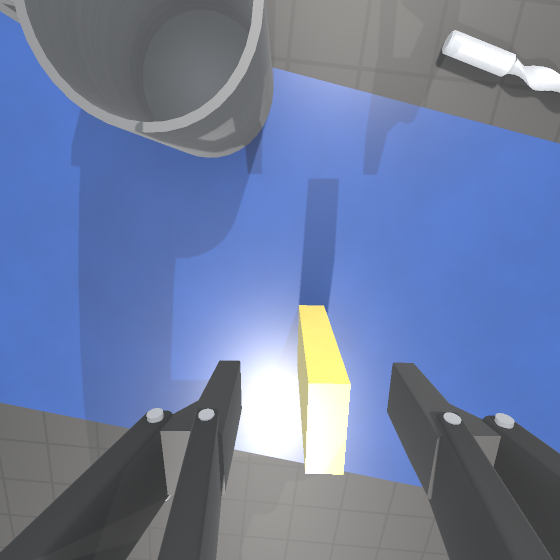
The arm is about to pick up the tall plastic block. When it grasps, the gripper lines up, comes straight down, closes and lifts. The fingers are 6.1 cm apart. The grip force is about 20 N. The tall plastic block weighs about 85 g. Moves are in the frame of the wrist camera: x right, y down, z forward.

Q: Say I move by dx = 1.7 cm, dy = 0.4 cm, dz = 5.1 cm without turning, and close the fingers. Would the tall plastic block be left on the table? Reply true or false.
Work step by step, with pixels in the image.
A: Open fingertips: (281, 362) and (387, 364)
Their height above the table: 6.1 cm
Way in: clear.
The fingers overlap it by 3.8 cm from their tips.
Width at the pads: 2.2 cm
Once gripped, the pads press on it head-on.
Weight: about 85 g
Center of mass: (316, 372), 1.3 cm horizontally from the middle of where it's gripped
The pads can hold that.
Answer: false

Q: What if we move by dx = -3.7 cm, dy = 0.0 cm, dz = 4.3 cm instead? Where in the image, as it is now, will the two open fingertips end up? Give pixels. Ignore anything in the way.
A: (183, 359) and (294, 361)

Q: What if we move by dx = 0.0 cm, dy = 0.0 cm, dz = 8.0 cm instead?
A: (255, 345) and (347, 346)
